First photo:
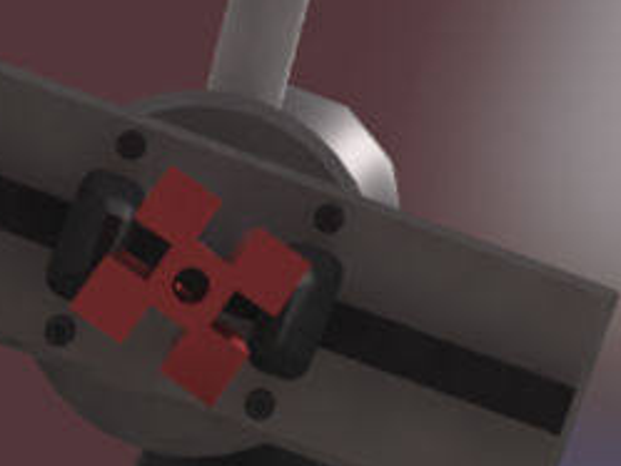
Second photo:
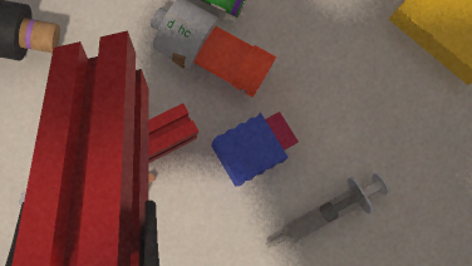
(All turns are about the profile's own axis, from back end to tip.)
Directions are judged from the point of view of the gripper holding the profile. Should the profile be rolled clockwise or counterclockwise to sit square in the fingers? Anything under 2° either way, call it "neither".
Clockwise
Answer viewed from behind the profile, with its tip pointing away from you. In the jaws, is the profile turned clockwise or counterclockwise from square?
Counterclockwise
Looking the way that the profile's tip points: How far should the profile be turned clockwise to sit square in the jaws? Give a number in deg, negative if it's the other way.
15
